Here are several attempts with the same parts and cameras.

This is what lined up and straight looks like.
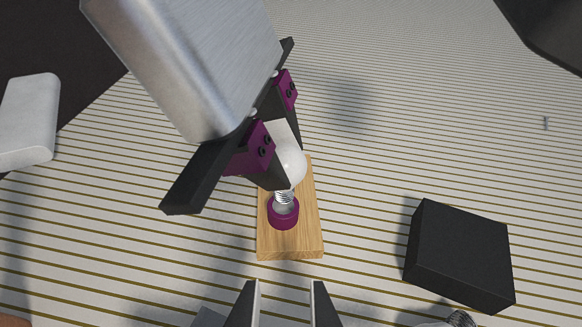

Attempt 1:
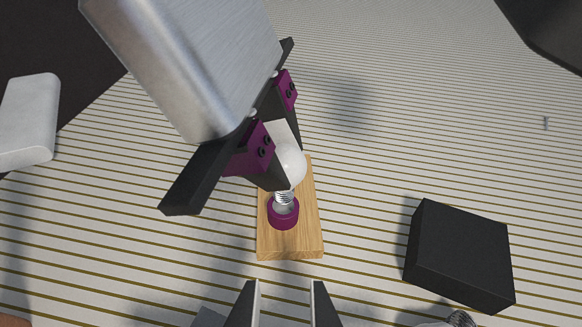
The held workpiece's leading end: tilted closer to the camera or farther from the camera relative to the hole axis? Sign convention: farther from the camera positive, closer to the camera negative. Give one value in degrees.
0.1
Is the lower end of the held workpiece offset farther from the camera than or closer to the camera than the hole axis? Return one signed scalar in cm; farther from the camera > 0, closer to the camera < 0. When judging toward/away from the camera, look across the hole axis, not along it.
-0.05
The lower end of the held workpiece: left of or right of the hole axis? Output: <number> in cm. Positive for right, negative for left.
-0.01
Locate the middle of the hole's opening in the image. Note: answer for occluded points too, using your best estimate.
(283, 205)
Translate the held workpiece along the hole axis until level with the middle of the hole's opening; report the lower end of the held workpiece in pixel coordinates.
(283, 205)
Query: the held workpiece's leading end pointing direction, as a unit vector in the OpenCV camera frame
[-0.04, 0.68, 0.73]

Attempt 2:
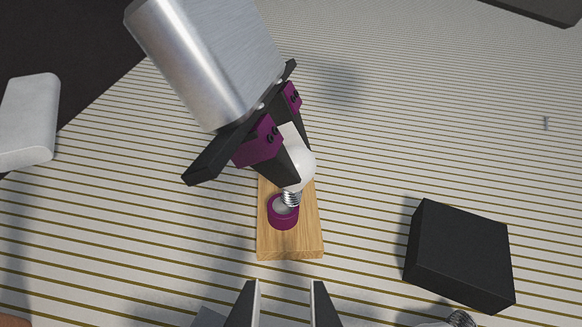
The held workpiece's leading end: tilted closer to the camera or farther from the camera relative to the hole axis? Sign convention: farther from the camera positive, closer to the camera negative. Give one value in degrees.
-11.5
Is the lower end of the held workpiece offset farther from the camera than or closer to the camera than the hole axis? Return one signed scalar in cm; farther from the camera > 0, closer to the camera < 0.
0.32
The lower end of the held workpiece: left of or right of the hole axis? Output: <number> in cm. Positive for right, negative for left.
0.52
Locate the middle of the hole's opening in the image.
(283, 205)
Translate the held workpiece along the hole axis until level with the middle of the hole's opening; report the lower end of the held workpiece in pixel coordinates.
(291, 201)
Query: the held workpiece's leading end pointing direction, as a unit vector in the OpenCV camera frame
[-0.09, 0.81, 0.58]

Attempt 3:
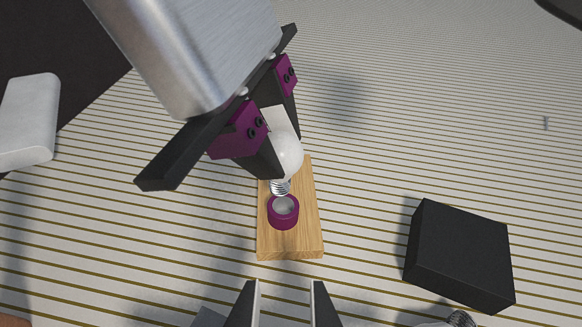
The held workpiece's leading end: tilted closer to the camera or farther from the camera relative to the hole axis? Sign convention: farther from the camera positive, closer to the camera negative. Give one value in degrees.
-0.7
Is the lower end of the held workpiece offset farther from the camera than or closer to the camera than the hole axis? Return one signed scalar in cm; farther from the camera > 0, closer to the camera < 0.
-0.07
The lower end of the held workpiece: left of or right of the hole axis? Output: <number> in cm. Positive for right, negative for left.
-0.27
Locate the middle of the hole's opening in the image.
(283, 205)
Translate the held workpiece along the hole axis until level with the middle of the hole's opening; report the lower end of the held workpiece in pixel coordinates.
(279, 205)
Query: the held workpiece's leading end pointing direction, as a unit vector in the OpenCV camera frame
[-0.04, 0.69, 0.72]
